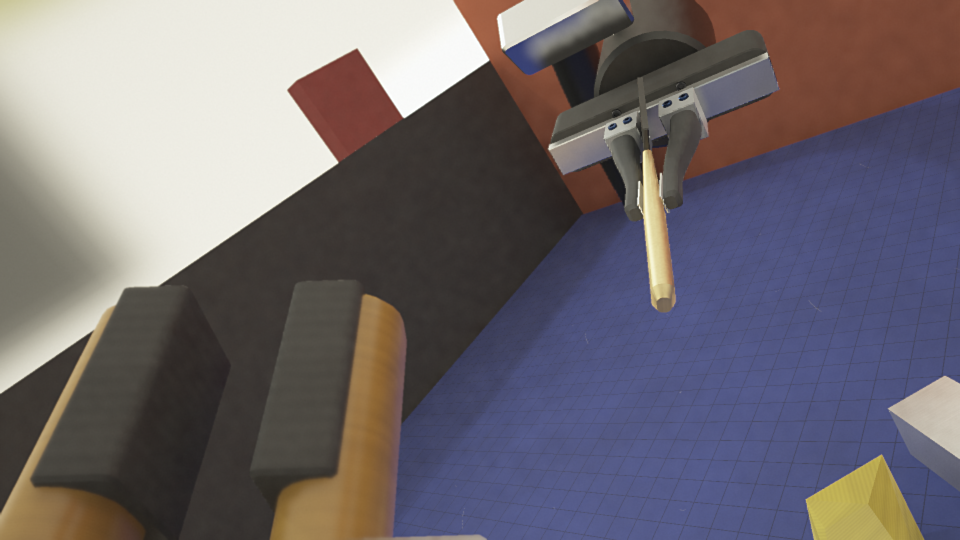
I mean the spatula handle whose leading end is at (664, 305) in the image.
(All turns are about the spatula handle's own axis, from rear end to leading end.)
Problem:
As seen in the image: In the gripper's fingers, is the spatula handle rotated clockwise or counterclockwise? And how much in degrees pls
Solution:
19 degrees clockwise
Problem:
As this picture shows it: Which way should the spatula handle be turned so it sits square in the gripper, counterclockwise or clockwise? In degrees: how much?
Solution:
19 degrees counterclockwise
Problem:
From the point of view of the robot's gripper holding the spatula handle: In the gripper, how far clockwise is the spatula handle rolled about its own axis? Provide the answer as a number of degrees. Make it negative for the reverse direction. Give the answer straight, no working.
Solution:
-19
